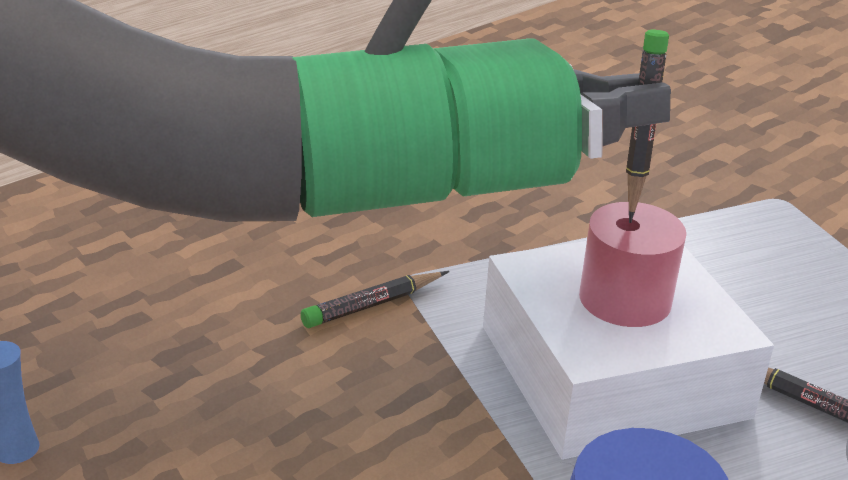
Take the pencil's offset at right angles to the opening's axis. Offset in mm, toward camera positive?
-1.5 mm

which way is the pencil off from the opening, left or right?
right

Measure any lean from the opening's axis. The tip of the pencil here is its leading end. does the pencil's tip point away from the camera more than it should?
no

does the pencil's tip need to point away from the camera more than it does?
yes
